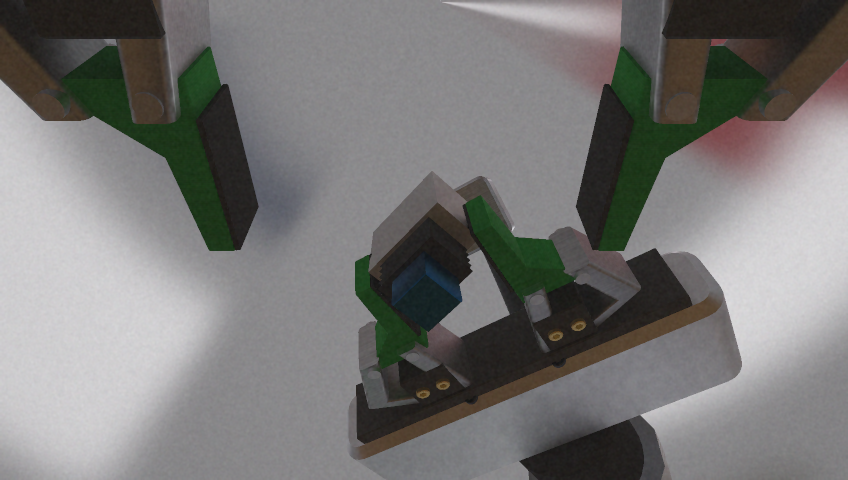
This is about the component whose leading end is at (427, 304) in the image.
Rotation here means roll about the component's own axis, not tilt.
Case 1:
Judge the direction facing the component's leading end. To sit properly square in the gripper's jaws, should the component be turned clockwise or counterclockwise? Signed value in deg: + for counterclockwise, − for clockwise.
-16
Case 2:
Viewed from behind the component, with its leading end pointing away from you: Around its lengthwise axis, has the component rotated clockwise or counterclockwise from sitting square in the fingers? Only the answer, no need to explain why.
Clockwise
